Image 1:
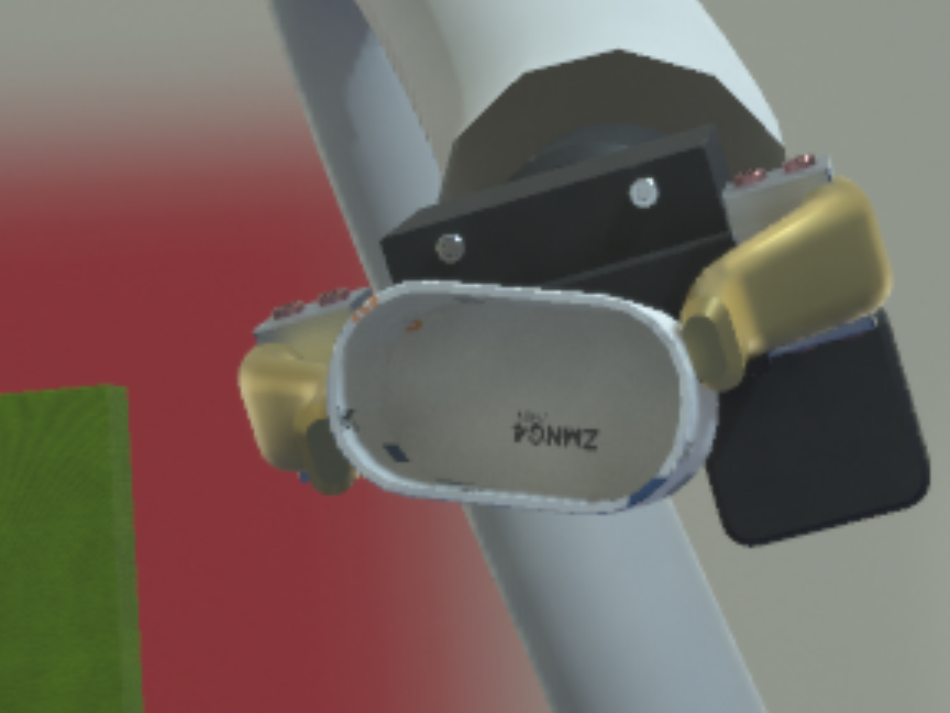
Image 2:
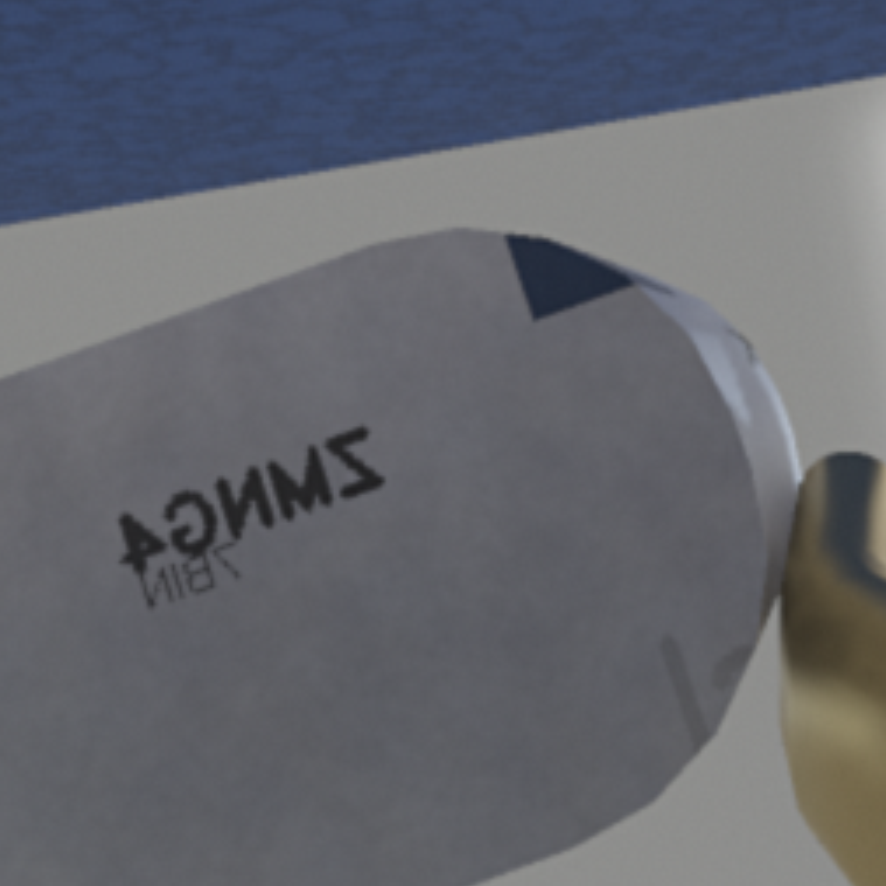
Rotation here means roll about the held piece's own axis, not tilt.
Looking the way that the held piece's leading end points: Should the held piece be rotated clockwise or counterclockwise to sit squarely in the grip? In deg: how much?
20° clockwise
